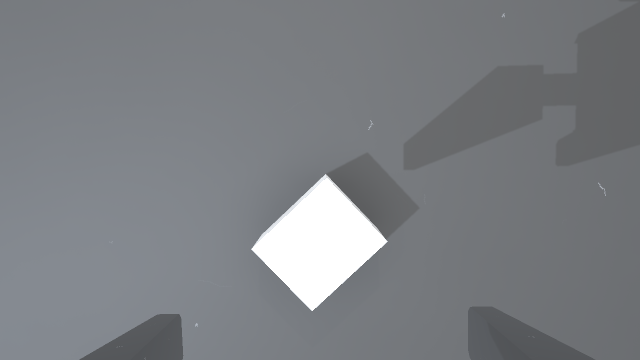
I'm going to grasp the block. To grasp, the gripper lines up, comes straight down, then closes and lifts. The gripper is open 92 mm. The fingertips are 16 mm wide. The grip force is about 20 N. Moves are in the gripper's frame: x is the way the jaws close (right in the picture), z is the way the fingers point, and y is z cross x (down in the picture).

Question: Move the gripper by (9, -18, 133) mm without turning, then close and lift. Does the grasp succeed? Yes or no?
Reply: No

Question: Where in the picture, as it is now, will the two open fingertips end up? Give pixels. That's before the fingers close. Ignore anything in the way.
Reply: (267, 212) and (402, 209)

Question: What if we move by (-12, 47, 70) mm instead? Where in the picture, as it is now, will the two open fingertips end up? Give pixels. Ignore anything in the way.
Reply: (213, 357) and (389, 353)

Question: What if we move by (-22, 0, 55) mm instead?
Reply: (179, 279) and (375, 275)

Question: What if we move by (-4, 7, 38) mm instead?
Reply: (207, 308) and (422, 302)

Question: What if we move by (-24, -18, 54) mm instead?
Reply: (172, 241) and (370, 237)
